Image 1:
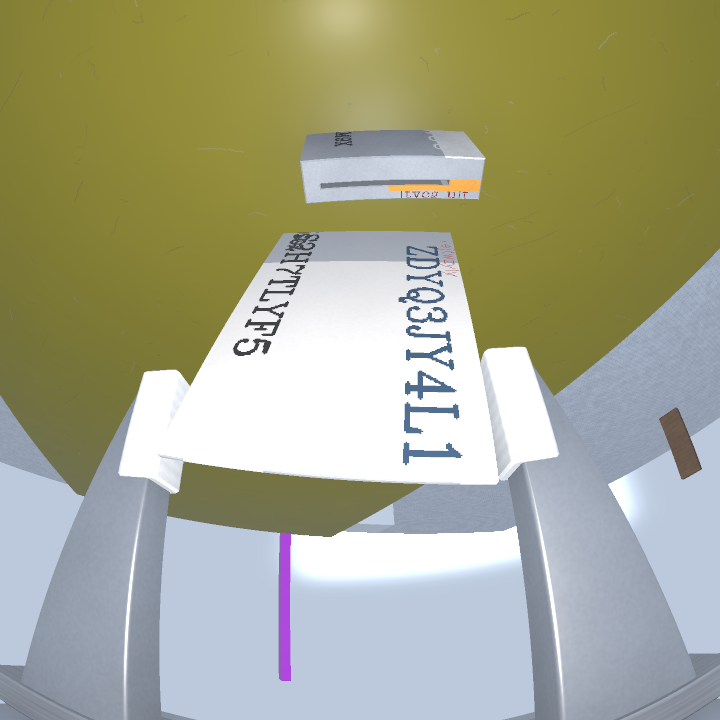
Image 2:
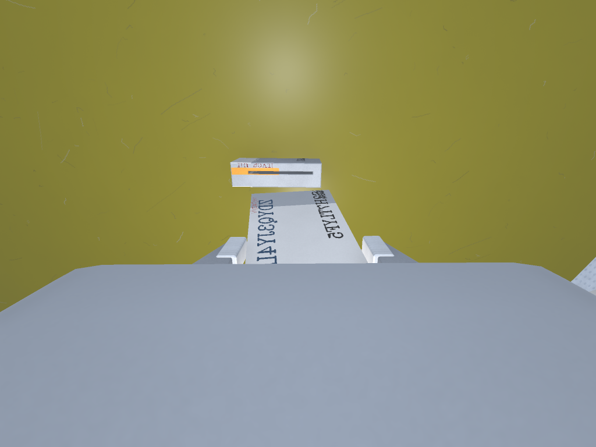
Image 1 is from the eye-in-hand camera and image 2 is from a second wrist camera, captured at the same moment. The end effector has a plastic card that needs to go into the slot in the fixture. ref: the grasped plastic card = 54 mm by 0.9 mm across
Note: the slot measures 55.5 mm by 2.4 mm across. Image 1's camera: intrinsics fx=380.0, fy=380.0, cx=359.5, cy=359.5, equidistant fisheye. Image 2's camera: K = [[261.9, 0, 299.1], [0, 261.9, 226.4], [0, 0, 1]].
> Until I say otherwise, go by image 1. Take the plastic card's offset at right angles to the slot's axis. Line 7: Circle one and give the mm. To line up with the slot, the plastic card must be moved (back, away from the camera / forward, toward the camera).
Back, away from the camera, 7 mm
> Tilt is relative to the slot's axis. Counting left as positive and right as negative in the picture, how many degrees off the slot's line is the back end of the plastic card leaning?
6.3°
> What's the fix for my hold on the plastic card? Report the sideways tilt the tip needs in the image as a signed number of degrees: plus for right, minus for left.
-6.3°
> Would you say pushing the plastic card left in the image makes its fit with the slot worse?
Yes
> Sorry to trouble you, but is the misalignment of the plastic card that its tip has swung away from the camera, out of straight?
Yes
